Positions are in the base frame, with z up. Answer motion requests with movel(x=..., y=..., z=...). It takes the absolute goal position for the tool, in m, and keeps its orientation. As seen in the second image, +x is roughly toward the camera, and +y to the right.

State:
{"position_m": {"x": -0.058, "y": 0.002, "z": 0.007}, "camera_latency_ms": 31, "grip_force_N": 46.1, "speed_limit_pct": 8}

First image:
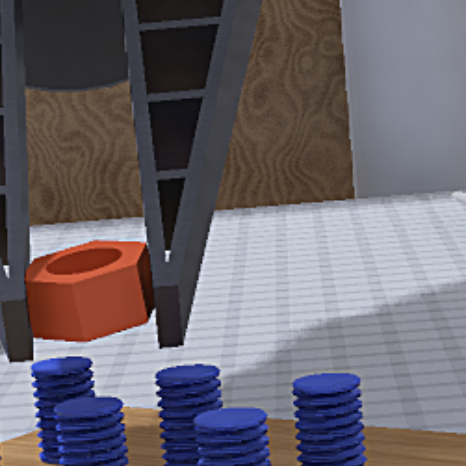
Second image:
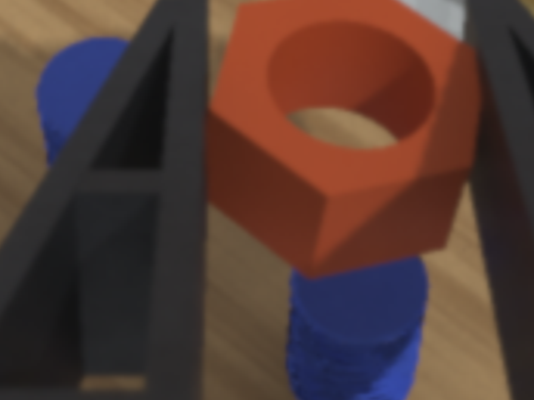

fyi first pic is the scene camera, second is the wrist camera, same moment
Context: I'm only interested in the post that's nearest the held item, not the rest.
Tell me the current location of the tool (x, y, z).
{"x": -0.058, "y": 0.002, "z": 0.007}
